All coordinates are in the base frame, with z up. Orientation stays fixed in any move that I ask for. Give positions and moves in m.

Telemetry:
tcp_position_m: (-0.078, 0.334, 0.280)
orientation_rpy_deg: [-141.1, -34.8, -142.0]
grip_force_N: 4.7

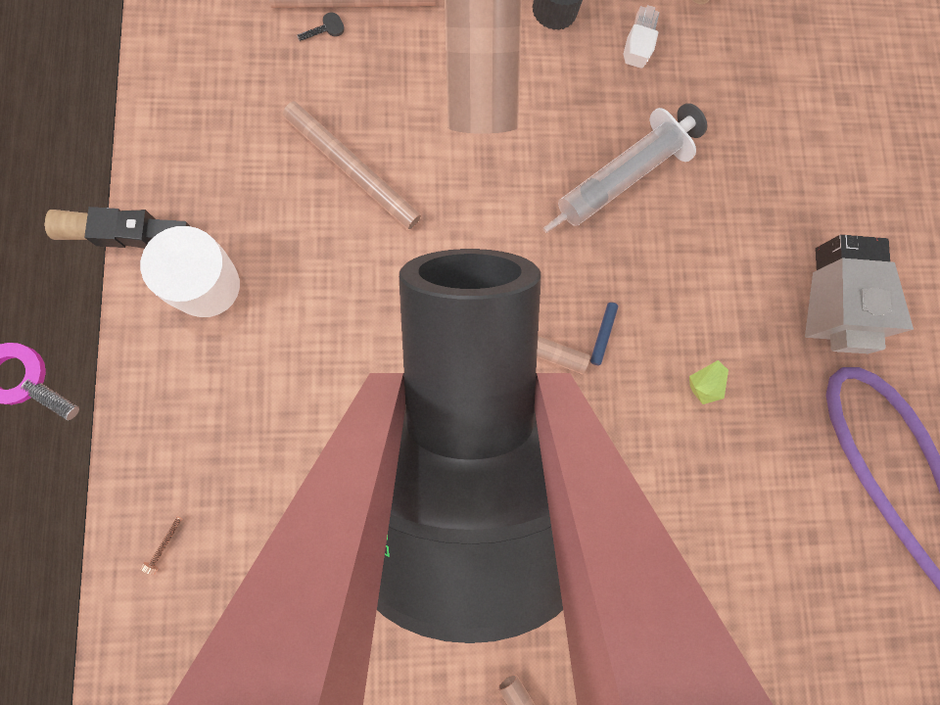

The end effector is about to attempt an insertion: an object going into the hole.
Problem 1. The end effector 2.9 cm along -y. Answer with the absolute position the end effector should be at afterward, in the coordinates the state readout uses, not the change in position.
(-0.078, 0.305, 0.280)
